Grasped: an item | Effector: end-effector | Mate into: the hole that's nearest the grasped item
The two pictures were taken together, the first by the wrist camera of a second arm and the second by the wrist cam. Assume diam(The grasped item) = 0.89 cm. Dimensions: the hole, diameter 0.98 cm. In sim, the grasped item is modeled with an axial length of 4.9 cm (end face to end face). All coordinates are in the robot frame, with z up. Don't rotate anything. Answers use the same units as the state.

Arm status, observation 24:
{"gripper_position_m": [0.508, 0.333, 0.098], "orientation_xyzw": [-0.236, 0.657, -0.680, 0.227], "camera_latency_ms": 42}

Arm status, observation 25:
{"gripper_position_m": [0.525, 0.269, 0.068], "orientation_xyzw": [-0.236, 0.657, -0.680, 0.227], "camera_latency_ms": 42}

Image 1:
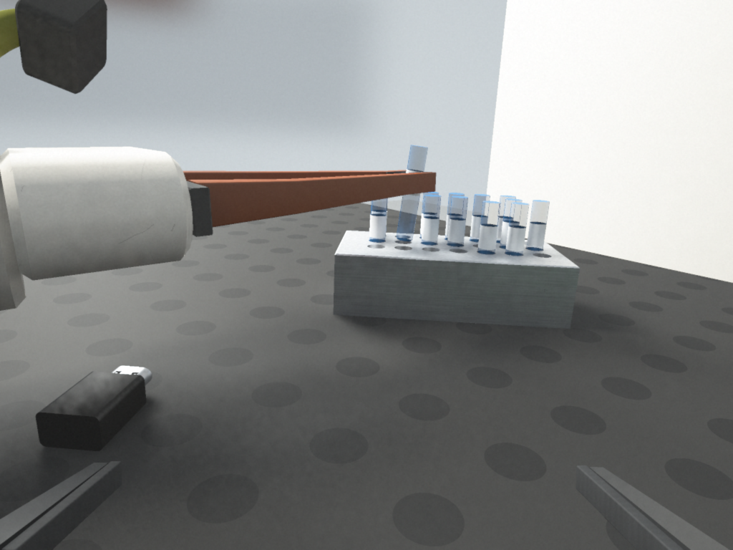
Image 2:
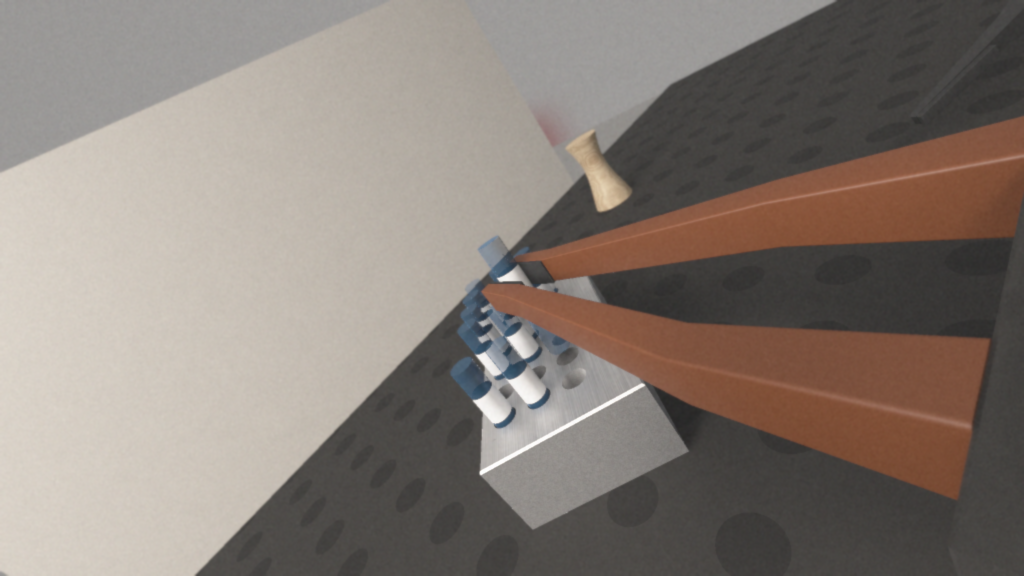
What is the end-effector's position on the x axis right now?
0.525
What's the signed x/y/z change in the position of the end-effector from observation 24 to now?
[0.017, -0.064, -0.030]
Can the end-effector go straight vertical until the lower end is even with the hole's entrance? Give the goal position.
[0.525, 0.269, 0.063]
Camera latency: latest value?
42 ms
